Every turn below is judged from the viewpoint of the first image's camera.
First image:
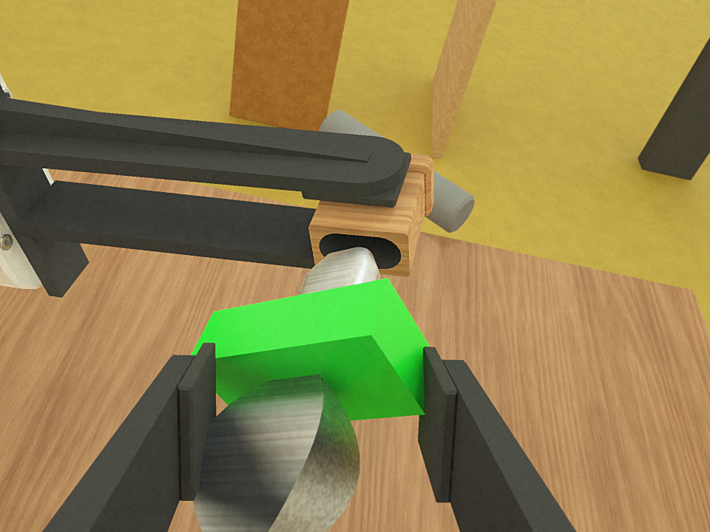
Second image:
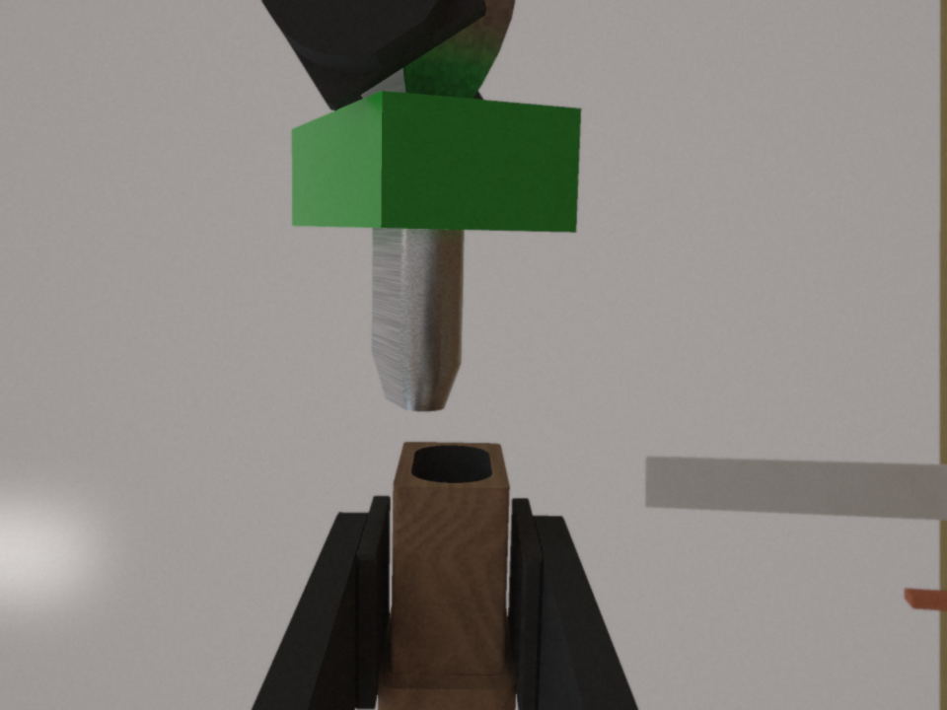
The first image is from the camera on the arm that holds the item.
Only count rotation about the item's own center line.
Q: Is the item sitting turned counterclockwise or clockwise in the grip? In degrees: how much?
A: counterclockwise, 31°
